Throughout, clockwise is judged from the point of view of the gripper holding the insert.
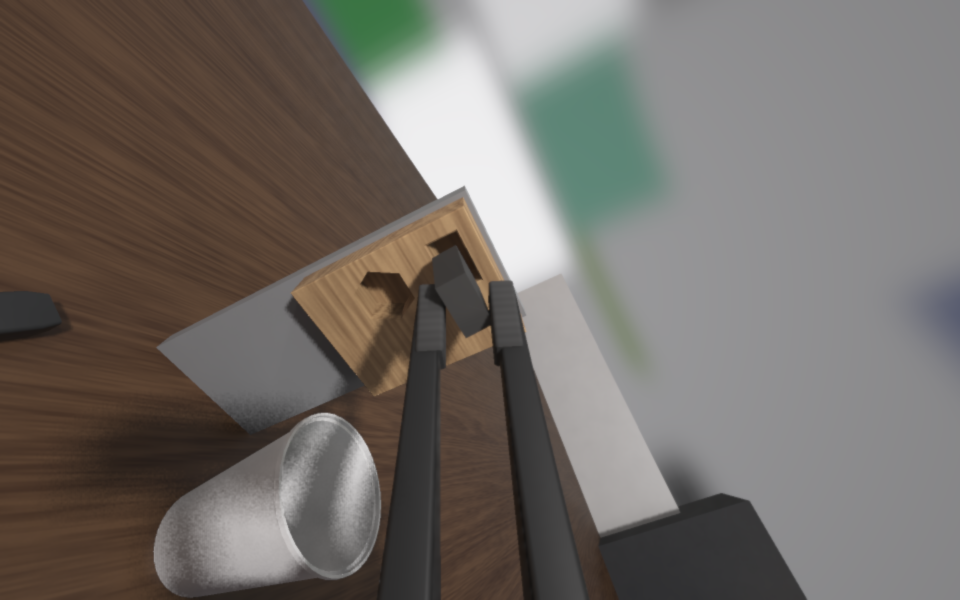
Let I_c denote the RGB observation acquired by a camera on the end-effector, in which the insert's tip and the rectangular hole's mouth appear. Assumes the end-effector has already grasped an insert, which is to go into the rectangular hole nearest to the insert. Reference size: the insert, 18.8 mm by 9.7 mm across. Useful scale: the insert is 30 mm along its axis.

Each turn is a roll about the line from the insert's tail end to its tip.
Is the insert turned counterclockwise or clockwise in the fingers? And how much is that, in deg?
25.0° counterclockwise
